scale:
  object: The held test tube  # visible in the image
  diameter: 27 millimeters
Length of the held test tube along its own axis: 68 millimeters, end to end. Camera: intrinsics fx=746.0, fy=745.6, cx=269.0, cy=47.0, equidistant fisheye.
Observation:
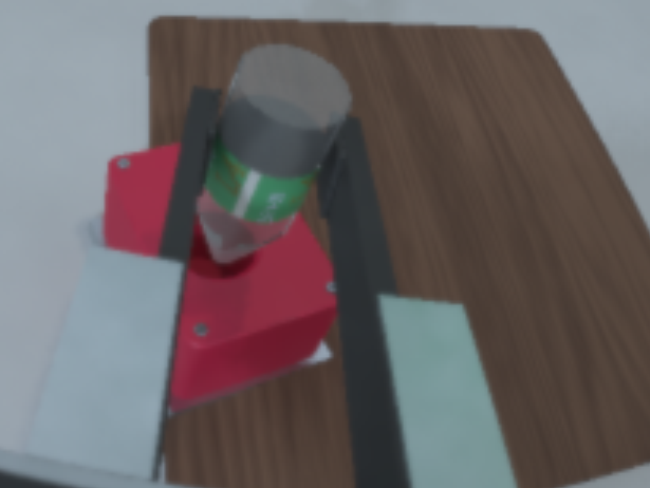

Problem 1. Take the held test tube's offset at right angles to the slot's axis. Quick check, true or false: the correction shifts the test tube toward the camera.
False
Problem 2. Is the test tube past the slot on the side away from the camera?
No
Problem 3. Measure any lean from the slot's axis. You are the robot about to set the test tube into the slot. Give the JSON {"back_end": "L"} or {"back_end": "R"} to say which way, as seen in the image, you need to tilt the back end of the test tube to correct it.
{"back_end": "L"}
